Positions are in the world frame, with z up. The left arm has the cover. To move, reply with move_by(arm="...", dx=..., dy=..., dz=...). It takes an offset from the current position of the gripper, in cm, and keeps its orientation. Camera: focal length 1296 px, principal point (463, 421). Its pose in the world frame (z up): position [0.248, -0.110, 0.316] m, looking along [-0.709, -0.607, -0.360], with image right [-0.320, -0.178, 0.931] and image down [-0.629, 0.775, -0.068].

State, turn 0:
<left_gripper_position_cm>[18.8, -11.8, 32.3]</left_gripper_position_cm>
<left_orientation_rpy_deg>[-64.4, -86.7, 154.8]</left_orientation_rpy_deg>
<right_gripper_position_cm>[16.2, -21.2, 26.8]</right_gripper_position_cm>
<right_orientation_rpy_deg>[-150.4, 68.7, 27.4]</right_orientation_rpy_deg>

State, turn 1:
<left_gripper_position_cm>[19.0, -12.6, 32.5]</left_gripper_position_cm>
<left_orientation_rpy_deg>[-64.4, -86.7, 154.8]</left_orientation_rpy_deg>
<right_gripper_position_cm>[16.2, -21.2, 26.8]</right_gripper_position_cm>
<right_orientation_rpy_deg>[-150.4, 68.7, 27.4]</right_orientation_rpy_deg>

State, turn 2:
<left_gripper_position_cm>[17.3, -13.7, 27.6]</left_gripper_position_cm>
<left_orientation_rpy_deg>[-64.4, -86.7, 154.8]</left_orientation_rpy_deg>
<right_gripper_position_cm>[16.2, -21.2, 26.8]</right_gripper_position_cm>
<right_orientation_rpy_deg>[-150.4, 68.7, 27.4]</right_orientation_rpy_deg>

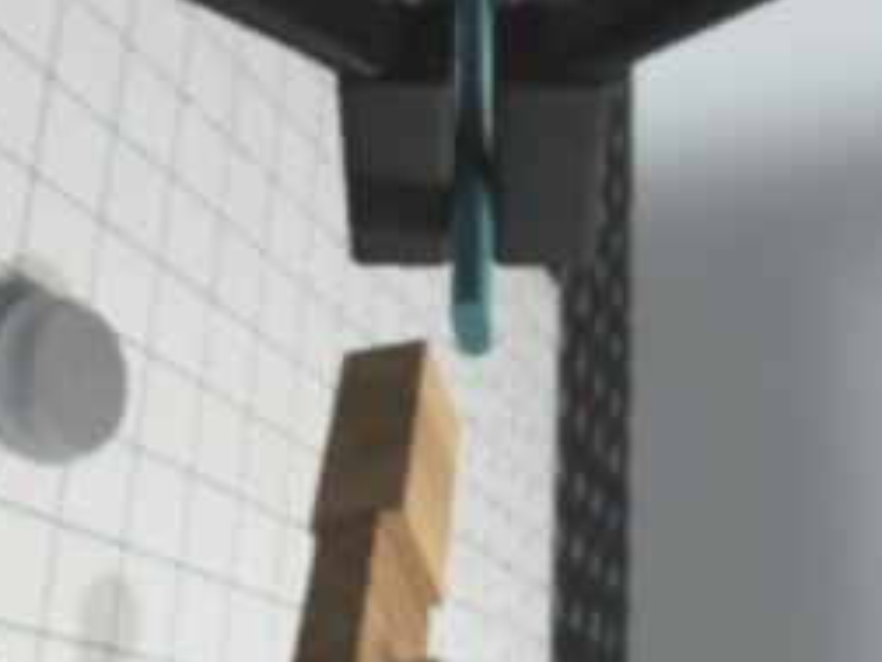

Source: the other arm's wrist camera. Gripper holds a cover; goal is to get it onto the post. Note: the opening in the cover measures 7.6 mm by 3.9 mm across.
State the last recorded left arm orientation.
[-64.4, -86.7, 154.8]

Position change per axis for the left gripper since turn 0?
[-1.5, -1.9, -4.7]
